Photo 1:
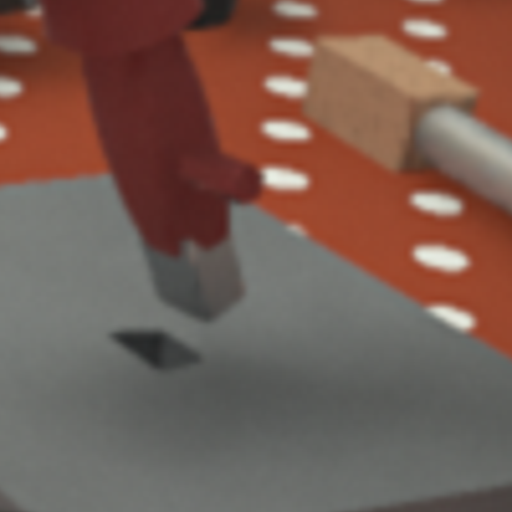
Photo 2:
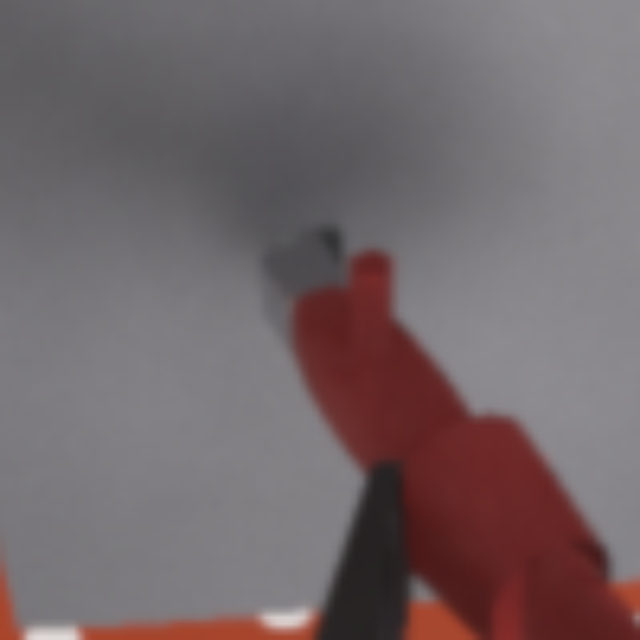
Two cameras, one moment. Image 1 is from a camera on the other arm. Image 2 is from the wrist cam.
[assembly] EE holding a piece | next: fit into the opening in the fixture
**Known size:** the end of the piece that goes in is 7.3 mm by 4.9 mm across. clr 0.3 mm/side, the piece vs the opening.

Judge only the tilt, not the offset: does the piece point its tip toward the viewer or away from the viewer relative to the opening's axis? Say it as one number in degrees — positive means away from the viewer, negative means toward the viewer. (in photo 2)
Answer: -7
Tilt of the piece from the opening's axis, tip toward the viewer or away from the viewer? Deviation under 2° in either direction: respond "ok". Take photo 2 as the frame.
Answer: toward
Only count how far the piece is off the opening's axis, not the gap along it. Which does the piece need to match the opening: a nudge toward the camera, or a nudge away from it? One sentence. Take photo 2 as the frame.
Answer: It needs a nudge away from the camera.
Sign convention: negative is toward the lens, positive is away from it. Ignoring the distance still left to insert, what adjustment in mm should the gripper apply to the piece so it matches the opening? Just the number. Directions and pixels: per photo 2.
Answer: 2.8
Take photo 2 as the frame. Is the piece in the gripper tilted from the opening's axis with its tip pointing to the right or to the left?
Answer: left
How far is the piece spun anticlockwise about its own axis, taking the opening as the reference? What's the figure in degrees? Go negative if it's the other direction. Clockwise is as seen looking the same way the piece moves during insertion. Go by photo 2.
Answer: 0
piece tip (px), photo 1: (205, 298)
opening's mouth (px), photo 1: (158, 348)
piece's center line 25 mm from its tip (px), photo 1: (124, 24)
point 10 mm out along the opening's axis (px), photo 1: (178, 235)
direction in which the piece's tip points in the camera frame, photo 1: [0.34, 0.82, 0.47]
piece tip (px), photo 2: (288, 278)
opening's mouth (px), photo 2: (309, 270)
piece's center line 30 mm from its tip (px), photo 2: (495, 536)
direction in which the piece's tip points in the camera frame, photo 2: [-0.54, -0.48, 0.69]
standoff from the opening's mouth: 5.5 mm
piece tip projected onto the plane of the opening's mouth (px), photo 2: (286, 241)
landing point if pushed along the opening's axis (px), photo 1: (194, 360)
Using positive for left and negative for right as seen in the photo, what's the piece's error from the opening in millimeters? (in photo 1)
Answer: -3.0 mm
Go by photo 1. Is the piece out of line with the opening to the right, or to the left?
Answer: right
